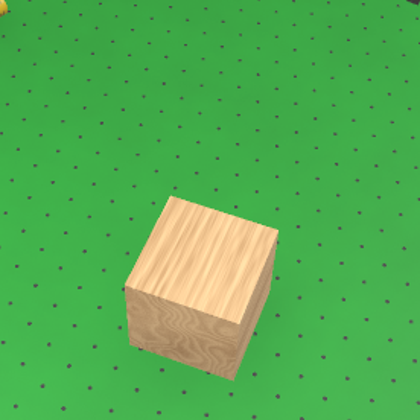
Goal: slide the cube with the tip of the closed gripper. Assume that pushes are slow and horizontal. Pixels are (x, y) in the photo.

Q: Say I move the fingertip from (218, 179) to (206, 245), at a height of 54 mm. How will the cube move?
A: It slides along with almost no turn.
